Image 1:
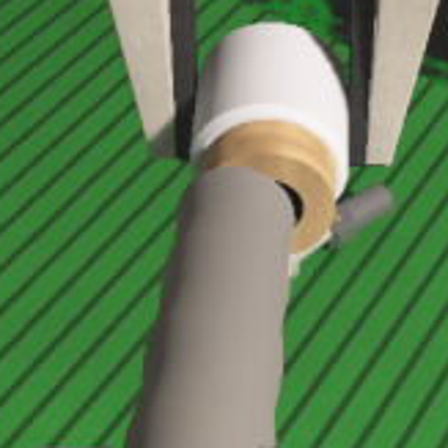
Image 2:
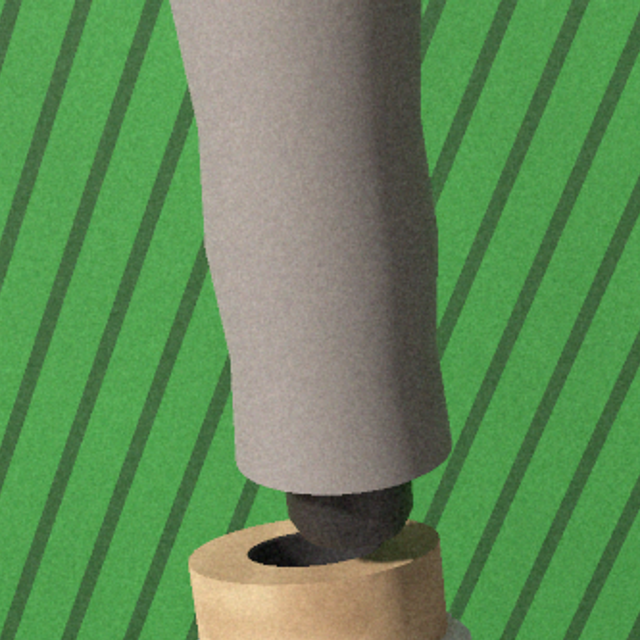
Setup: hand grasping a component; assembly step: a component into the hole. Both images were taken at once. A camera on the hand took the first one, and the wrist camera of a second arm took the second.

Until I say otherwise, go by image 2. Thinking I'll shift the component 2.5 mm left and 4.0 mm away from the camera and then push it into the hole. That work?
No. Tilt the component's rear end 11° away from the camera, pivoting on its tip. Then make that move, and slide it straight in.
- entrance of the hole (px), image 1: [266, 207]
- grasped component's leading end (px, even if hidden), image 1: [239, 195]
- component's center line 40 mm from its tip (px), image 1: [203, 433]
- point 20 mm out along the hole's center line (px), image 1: [259, 335]
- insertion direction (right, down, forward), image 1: [0.01, -0.77, 0.64]
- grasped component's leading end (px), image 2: [352, 525]
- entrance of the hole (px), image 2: [315, 547]
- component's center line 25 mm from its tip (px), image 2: [307, 97]
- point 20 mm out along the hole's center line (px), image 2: [276, 221]
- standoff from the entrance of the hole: 2.2 mm
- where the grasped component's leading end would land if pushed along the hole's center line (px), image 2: [356, 560]
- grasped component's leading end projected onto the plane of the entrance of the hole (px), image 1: [240, 182]
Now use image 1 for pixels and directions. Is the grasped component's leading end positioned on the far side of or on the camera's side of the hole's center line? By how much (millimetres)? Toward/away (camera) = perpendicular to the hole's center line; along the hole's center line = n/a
camera's side, 3.5 mm
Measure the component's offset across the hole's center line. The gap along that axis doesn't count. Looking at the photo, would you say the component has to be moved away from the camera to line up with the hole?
Yes
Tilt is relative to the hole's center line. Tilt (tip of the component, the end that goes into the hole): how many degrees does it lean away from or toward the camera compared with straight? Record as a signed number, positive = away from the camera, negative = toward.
10°
